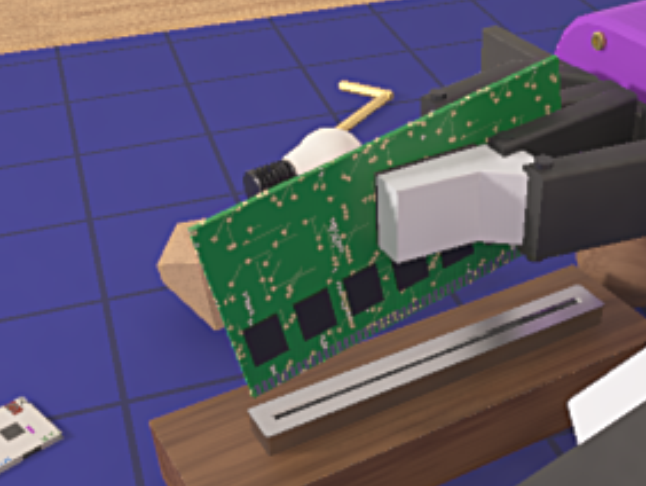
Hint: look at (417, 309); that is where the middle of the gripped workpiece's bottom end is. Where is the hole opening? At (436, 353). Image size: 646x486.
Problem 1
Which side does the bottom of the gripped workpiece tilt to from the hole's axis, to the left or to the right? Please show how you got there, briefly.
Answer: Bottom at (417, 309)
50 mm back along its center line: (385, 147)
If it were straight, that would be at (415, 136)
The difference has a component of 30.5 px to the left
At about 4.29 px/mm, that's 30.5 / 4.29 = 7.1 mm
Its upper end leans asin(7.1 / 50) = 8° that way, so its bottom points to the right
Final answer: Right
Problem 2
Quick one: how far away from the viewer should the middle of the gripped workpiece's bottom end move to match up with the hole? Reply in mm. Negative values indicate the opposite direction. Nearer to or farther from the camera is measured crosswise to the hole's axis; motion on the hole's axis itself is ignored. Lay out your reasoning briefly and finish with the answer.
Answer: Bottom at (417, 309), hole at (436, 353)
Gap along the axis ≈ 17.5 mm
Pushed straight in, it lands at (417, 360)
Its miss has a component of 6.9 px toward the viewer
Scale that way ≈ 2.23 px/mm
Offset = 6.9 / 2.23 = 3.1 mm
Final answer: +3.1
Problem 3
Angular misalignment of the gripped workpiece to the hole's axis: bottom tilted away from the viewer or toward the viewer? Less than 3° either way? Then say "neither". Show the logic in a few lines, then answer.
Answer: If it were straight, the gripped workpiece would be seen about 54° from end-on
It's seen about 50° from end-on
Its upper end leans 54 - 50 = 4° toward the viewer, so its bottom points away from the viewer
Final answer: Away
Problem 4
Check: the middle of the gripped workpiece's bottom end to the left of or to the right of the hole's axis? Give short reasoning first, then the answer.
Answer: Bottom at (417, 309), hole at (436, 353)
Gap along the axis ≈ 17.5 mm
Pushed straight in, it lands at (417, 360)
Its miss has a component of 19.0 px to the left
Scale that way ≈ 3.56 px/mm
Offset = 19.0 / 3.56 = 5.3 mm
Final answer: Left
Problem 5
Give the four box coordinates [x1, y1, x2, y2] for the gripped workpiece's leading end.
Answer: [260, 233, 560, 394]
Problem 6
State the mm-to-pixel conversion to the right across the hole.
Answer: 3.6
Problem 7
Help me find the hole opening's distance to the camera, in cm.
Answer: 27.7 cm
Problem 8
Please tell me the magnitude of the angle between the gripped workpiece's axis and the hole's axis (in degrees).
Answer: 10
